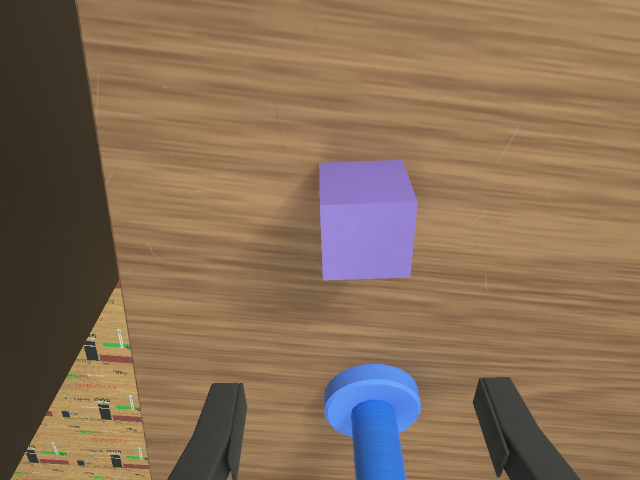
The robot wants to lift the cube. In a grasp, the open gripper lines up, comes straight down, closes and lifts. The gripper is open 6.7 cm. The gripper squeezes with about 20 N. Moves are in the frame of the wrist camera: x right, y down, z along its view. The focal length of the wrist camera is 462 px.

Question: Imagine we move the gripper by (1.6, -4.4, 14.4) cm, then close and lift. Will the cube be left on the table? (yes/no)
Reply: no

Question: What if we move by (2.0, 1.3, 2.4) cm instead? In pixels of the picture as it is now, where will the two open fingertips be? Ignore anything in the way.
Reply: (315, 409) and (511, 405)

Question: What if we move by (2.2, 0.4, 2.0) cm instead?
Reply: (320, 385) and (521, 381)

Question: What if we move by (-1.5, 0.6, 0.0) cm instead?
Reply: (195, 415) and (425, 410)
